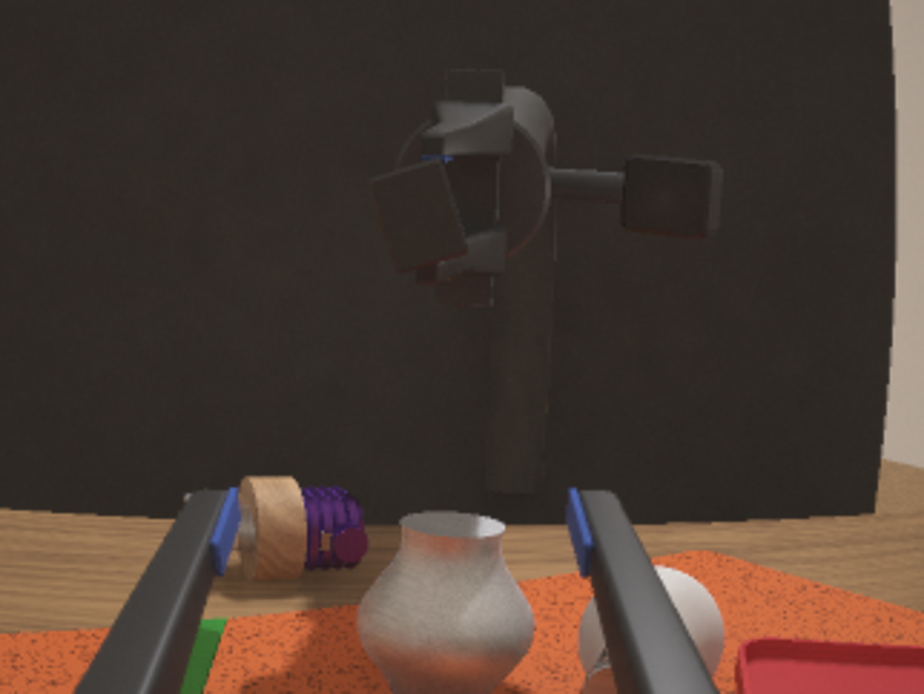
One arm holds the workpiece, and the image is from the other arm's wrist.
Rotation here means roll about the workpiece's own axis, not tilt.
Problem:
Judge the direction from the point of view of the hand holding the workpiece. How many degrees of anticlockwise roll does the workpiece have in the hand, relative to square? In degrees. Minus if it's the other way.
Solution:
-20
